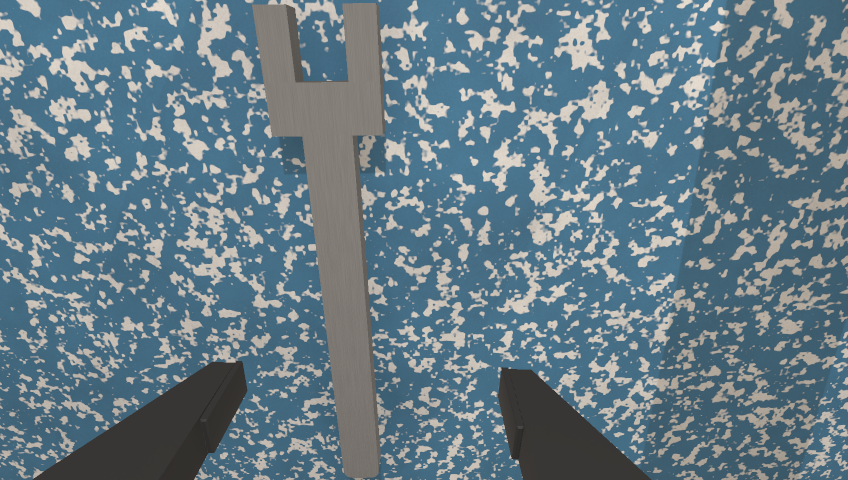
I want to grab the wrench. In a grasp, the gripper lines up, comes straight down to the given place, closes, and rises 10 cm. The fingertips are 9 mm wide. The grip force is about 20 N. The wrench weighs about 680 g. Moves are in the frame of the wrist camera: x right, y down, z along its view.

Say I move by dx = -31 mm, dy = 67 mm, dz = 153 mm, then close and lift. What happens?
It swings in the fingers, since they grip too far from its center of mass.

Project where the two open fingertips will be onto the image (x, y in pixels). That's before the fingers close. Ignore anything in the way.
(301, 405) and (401, 408)
